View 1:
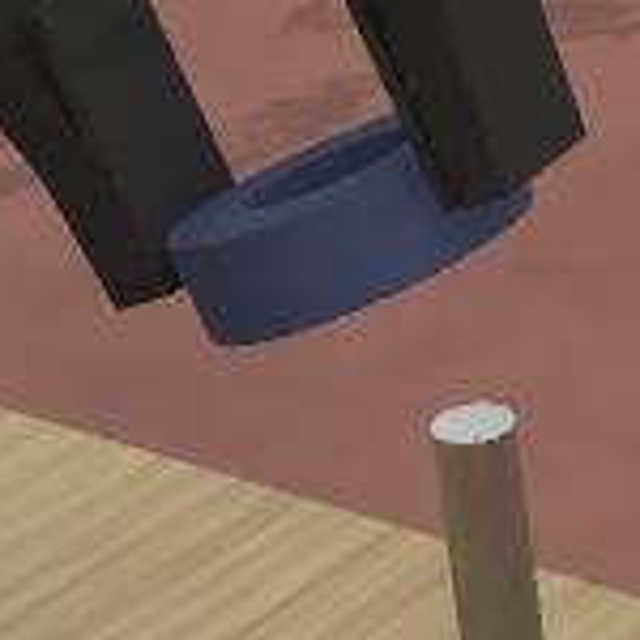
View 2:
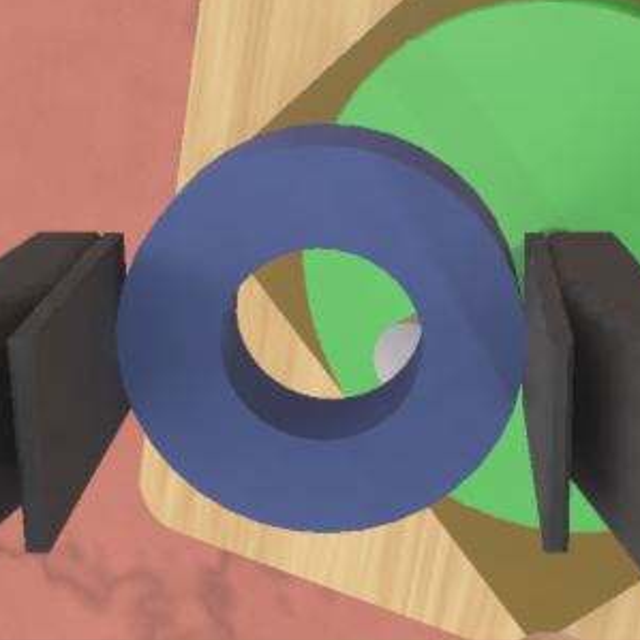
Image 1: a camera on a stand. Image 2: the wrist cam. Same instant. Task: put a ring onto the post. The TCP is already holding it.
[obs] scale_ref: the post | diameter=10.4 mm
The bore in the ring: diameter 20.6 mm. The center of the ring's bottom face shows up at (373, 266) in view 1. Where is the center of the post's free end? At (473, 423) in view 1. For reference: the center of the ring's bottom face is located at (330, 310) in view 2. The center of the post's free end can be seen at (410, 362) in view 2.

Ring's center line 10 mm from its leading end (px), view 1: (337, 190)
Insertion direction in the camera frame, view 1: [0.09, 0.89, 0.46]
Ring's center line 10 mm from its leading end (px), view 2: (323, 338)
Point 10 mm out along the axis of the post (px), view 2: (379, 384)
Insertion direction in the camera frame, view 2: [0.36, -0.24, 0.90]
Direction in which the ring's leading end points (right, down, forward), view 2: [0.00, -0.28, 0.96]
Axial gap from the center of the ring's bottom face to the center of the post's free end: 28 mm
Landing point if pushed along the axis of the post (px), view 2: (424, 257)
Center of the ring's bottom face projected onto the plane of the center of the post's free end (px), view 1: (402, 473)
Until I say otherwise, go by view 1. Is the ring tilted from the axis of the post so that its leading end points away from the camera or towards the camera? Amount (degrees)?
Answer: Towards, 13 deg
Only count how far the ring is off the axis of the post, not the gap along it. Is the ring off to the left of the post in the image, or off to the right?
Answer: It's off to the left.
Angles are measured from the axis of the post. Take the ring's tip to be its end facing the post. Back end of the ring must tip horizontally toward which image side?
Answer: Right
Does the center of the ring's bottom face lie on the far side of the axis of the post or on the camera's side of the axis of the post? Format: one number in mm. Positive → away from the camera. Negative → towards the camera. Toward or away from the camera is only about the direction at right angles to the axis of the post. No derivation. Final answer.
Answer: -11
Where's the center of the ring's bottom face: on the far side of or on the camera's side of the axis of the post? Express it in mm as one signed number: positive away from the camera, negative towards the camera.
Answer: -11
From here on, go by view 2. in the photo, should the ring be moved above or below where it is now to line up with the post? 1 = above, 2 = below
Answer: 2
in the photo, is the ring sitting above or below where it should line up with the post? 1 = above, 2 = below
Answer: 1
